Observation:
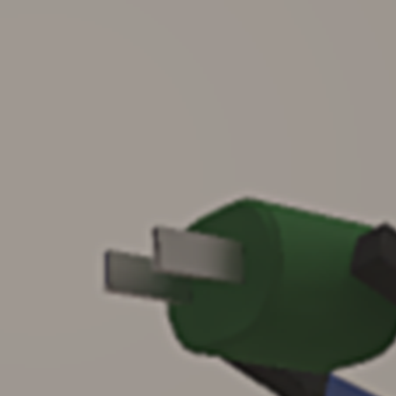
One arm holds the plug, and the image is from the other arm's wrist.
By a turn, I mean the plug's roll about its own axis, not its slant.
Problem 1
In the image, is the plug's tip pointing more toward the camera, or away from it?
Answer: toward
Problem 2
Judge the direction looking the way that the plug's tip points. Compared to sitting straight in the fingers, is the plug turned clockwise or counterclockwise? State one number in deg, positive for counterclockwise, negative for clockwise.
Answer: 7
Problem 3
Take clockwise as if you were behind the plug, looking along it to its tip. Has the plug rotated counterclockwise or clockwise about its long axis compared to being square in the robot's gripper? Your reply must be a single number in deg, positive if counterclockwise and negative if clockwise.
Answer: 7
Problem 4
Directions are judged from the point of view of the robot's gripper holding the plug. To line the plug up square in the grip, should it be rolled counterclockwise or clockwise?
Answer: clockwise
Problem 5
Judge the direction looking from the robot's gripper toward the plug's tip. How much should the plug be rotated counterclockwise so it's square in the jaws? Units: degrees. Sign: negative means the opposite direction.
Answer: -7
